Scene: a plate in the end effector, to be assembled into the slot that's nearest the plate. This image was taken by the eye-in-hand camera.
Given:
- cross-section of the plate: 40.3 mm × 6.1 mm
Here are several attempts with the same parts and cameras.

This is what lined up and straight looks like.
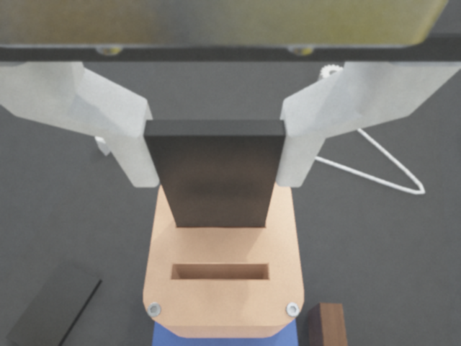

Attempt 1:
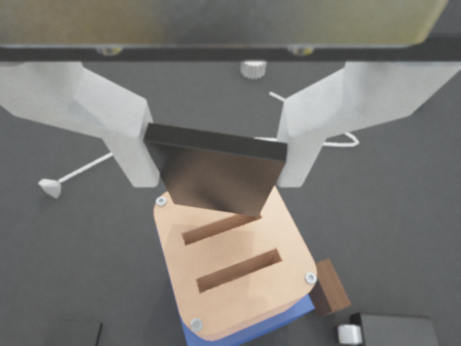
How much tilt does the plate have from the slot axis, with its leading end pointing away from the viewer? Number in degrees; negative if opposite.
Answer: 10
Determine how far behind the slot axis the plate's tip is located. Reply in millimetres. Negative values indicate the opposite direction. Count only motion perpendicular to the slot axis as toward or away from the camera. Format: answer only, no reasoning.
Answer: 5.8
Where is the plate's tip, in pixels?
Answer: [217, 204]
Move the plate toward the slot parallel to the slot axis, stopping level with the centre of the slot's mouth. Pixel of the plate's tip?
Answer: [217, 215]

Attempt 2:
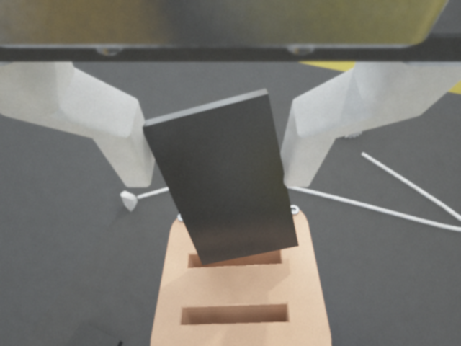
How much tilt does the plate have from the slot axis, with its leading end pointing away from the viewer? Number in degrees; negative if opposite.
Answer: -15
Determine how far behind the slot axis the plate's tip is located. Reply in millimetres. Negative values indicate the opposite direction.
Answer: -1.6
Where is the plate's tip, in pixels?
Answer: [249, 250]
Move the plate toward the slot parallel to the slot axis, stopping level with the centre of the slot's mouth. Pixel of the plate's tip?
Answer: [250, 258]

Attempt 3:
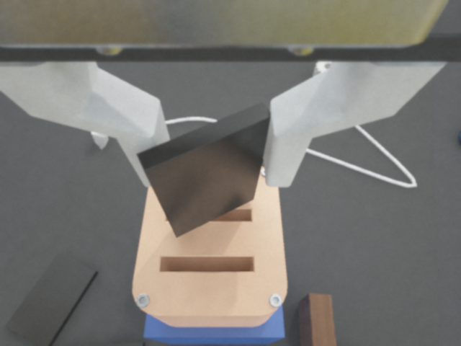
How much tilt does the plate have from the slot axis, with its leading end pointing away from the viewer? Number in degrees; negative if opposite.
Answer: 4
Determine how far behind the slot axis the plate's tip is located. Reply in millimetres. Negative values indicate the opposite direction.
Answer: -0.4
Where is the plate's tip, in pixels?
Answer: [213, 212]
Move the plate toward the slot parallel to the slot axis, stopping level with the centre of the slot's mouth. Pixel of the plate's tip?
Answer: [213, 214]

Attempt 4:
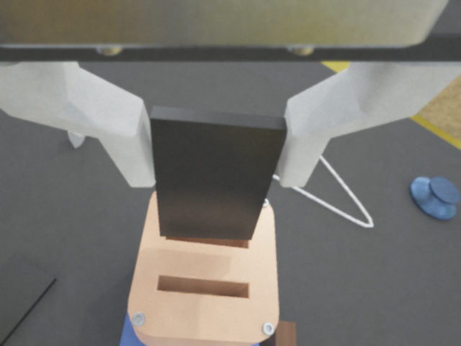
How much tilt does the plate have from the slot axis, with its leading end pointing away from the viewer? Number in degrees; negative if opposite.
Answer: -7
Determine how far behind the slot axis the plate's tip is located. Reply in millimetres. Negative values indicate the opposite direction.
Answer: -3.6
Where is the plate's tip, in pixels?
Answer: [206, 232]
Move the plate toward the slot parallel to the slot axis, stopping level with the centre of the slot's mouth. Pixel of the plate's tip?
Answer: [202, 243]
